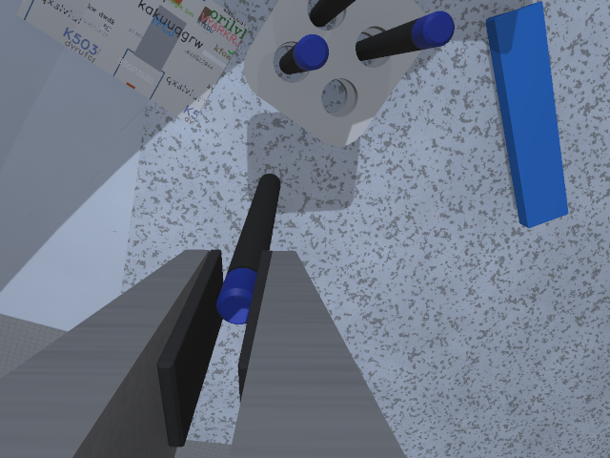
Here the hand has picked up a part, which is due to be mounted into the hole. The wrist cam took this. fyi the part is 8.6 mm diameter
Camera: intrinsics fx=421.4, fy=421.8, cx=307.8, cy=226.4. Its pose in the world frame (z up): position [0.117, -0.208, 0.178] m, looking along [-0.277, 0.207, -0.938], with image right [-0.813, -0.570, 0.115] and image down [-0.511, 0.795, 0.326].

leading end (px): (273, 172)
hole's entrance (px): (339, 97)
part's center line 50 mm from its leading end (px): (262, 213)
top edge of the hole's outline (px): (340, 78)
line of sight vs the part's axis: 15.6°
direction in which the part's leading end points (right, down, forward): [-0.01, -0.38, 0.92]
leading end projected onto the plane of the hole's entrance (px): (272, 171)
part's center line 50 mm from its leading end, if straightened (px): (278, 204)
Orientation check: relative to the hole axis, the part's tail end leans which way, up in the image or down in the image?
down
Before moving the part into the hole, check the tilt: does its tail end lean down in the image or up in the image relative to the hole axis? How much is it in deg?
down, 3.3°
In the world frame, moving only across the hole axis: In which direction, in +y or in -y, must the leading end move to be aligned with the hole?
-y
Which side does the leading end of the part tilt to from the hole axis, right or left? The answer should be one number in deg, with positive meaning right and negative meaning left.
6.0
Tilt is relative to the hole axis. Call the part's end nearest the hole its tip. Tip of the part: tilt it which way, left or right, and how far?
6.0° to the left
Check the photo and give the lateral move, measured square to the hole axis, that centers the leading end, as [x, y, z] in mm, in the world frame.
[-6.1, -41.0, 0.0]
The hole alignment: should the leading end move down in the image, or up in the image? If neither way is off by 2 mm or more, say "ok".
up
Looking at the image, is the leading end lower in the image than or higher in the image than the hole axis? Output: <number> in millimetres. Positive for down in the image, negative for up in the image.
30.1
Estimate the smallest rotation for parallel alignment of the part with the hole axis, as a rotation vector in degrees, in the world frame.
[6, -3, 0]
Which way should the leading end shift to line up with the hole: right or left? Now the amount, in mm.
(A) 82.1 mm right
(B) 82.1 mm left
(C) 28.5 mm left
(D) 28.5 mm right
D
